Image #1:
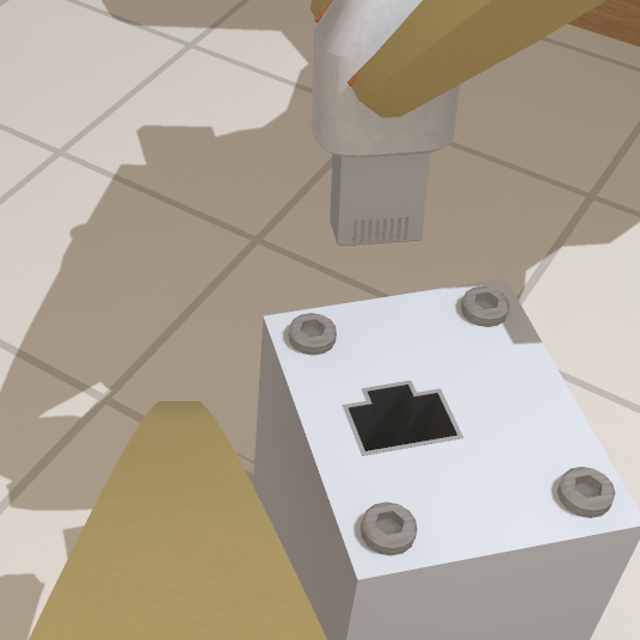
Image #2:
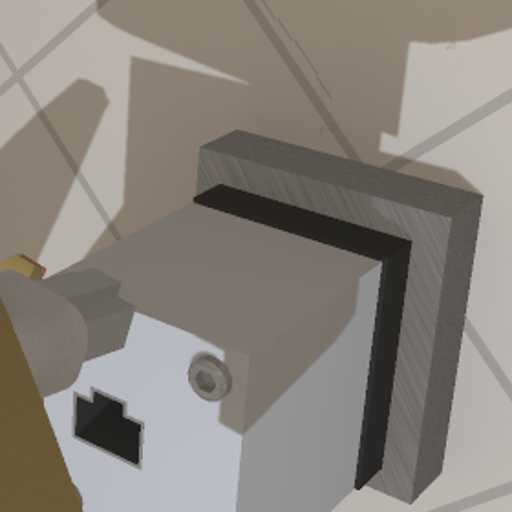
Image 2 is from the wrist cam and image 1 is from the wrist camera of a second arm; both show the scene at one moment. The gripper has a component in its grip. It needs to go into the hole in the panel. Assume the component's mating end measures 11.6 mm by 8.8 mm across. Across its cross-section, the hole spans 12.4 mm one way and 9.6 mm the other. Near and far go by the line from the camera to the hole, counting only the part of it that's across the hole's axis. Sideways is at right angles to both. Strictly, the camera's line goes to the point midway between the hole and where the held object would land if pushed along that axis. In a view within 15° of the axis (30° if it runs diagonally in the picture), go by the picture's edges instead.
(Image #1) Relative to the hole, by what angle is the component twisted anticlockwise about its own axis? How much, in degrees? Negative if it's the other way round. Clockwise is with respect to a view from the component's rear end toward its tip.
-8

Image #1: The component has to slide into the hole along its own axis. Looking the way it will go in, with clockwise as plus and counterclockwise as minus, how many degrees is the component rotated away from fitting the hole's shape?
+8°

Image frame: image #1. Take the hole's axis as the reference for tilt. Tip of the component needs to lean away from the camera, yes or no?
Yes

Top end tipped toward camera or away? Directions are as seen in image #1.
away

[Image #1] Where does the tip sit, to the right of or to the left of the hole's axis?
left

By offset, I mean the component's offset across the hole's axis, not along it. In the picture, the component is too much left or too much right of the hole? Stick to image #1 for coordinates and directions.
Too much left

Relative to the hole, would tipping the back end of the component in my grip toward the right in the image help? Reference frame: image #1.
Yes

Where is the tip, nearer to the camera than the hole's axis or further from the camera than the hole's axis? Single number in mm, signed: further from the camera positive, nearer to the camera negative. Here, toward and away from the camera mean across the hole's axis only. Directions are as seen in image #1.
+25.3

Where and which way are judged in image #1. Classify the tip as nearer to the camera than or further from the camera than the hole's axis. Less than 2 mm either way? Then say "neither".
further
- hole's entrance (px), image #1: [402, 421]
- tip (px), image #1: [375, 231]
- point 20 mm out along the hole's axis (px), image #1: [424, 312]
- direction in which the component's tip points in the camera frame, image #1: [0.04, 0.80, 0.60]
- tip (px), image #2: [98, 308]
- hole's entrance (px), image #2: [107, 430]
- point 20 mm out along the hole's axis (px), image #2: [25, 485]
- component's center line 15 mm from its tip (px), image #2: [34, 328]
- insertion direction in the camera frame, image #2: [0.67, -0.24, 0.70]
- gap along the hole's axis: 9.2 mm
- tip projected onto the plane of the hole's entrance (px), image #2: [135, 287]
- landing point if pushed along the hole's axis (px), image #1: [368, 279]

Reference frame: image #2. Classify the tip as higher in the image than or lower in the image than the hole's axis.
higher
